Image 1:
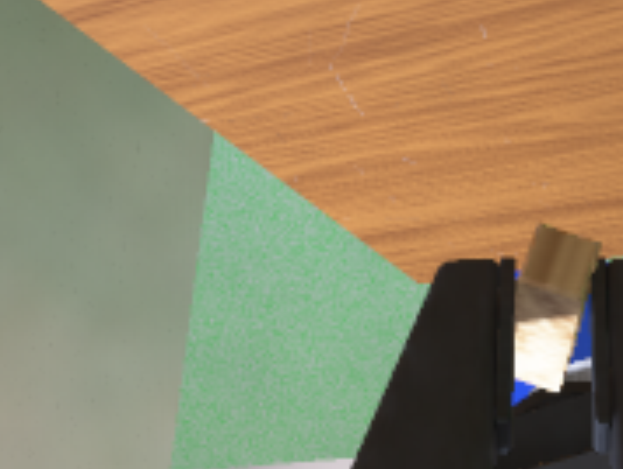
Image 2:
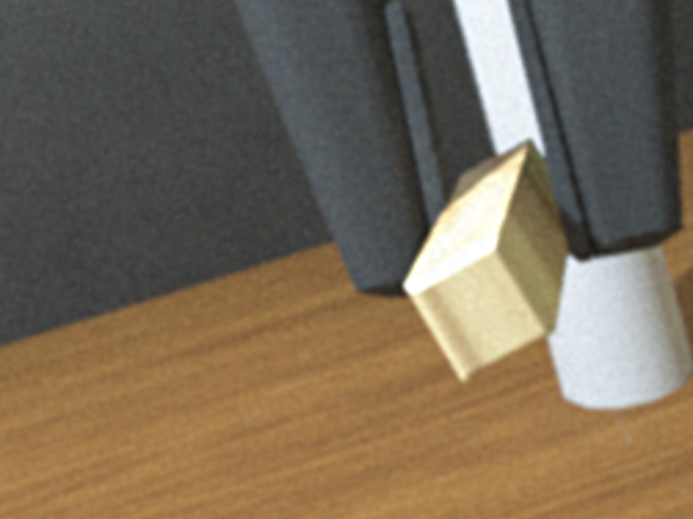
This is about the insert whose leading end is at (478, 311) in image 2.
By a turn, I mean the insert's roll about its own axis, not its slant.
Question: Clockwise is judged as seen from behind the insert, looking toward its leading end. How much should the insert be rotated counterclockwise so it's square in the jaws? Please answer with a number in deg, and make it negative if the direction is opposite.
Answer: 18

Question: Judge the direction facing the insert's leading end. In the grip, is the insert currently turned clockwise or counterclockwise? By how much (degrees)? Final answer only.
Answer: counterclockwise, 18°

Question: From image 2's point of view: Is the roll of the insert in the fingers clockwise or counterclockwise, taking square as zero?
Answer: counterclockwise
